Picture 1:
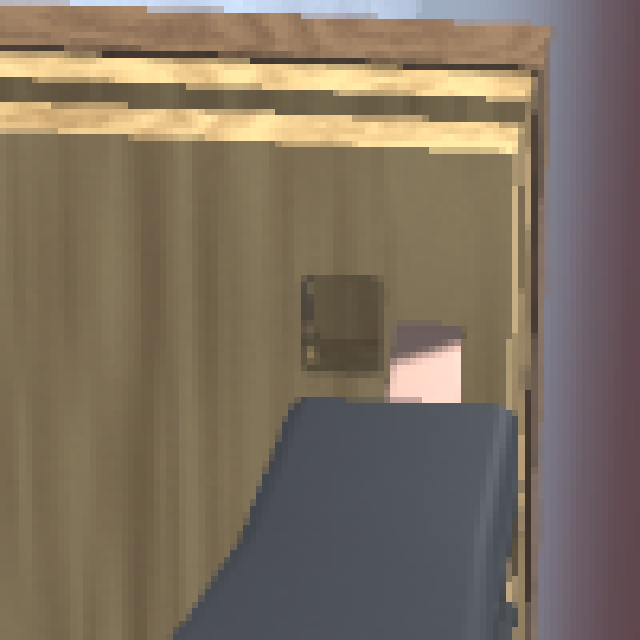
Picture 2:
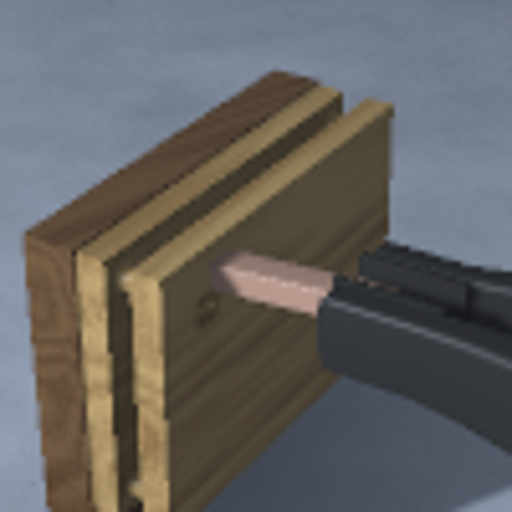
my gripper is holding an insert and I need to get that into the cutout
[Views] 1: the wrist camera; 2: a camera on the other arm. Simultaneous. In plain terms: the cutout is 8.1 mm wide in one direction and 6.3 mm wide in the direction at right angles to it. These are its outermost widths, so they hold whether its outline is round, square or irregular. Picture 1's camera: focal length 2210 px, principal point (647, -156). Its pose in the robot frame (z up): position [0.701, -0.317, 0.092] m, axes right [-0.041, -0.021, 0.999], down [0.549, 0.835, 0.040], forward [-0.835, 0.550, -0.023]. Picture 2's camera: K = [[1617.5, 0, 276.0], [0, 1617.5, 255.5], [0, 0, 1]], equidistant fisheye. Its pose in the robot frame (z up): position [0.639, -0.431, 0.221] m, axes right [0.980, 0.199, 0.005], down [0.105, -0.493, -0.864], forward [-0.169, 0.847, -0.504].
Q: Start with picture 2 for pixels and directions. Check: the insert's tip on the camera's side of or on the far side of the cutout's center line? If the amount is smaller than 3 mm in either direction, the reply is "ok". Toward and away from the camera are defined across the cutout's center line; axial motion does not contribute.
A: ok

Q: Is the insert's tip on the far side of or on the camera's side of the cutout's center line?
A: camera's side

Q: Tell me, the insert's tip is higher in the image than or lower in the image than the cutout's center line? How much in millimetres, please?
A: 7.1 mm higher

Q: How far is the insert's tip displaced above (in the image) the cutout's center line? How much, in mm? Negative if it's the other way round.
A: 7.1

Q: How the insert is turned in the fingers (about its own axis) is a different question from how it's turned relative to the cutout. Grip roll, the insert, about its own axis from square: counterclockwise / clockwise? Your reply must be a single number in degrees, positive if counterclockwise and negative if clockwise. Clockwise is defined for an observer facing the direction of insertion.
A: -3

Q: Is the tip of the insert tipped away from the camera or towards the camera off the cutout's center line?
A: away

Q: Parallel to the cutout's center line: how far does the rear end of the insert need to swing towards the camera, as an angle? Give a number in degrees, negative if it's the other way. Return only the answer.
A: -3

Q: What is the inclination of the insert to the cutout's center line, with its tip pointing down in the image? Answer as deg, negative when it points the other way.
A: 4
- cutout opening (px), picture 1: (341, 326)
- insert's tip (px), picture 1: (426, 366)
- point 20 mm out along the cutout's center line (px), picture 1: (292, 454)
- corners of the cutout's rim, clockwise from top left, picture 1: (300, 276), (381, 280), (381, 376), (301, 372)
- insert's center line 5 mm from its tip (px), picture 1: (423, 396)
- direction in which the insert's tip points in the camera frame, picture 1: [-0.06, -0.22, 0.97]
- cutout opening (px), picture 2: (209, 307)
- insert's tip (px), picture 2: (220, 269)
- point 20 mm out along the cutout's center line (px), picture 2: (305, 340)
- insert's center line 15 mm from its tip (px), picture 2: (291, 286)
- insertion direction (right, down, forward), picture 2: [-0.85, -0.27, 0.45]
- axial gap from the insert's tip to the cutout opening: 0.4 mm
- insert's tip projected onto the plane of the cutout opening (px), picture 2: (218, 268)
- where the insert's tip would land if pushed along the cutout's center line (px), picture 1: (427, 364)

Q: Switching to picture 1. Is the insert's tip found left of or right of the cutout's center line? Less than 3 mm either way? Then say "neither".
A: right

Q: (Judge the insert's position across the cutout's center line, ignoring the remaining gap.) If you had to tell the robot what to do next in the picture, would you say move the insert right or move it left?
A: I'd say move it left.
